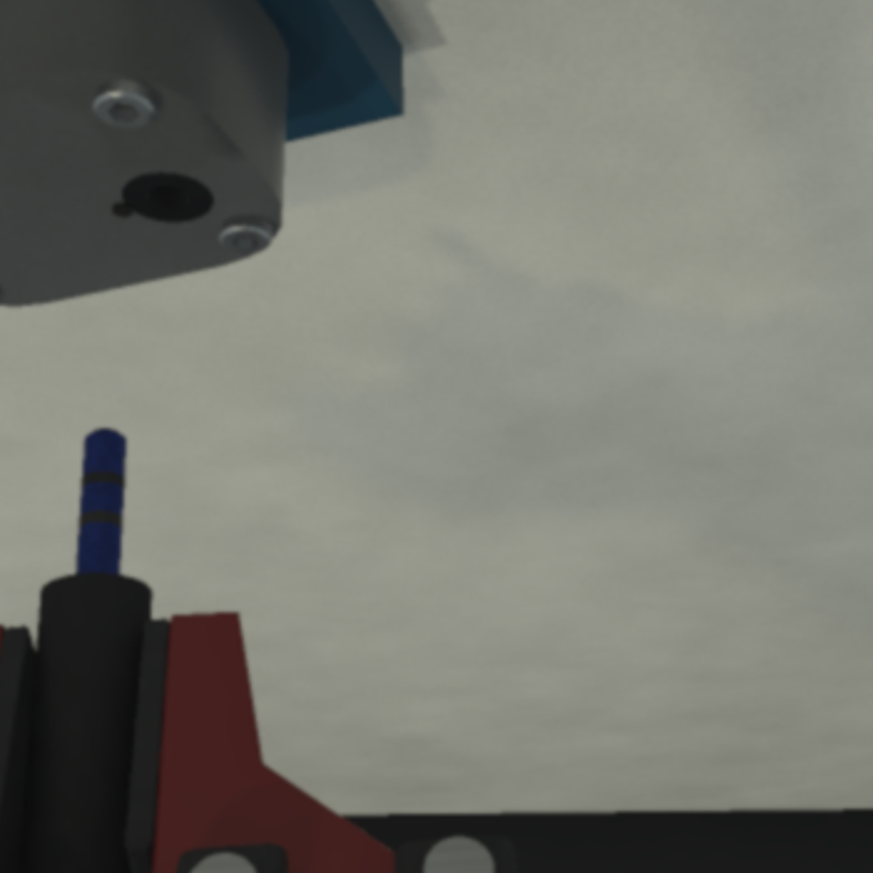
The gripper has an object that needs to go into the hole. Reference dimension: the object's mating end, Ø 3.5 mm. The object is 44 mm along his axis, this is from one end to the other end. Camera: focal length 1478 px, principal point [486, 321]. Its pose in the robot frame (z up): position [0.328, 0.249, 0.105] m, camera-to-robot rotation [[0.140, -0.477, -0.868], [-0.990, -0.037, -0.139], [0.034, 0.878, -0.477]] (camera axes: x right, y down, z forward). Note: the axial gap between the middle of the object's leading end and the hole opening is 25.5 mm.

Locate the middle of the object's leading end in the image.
[105, 434]
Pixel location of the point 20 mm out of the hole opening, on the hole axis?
[152, 389]
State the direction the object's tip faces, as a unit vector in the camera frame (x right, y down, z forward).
[-0.08, -0.85, 0.51]
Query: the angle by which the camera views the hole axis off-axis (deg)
57 degrees
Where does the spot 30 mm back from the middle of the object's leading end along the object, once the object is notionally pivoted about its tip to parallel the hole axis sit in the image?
[69, 804]
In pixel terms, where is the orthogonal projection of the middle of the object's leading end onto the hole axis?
[147, 447]
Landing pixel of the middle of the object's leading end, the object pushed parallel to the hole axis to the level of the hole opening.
[130, 181]
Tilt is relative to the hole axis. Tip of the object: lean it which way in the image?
Right
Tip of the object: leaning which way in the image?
Left
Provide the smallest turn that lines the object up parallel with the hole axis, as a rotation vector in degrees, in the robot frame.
[-2, -3, 0]
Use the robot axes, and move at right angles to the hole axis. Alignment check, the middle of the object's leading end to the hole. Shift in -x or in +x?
-x
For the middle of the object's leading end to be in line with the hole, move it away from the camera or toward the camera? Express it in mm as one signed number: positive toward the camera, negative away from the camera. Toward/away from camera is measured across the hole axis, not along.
-2.1
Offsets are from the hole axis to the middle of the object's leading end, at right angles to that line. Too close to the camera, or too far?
Too close.
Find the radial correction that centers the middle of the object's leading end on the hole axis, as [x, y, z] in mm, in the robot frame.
[-2.5, -3.3, 0.0]
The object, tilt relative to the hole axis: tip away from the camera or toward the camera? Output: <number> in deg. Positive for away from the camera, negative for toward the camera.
+3
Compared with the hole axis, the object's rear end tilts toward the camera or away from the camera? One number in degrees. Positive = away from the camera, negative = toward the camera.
-3
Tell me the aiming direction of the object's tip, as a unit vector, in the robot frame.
[-0.05, 0.04, -1.00]
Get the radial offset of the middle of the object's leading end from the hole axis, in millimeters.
4.1 mm
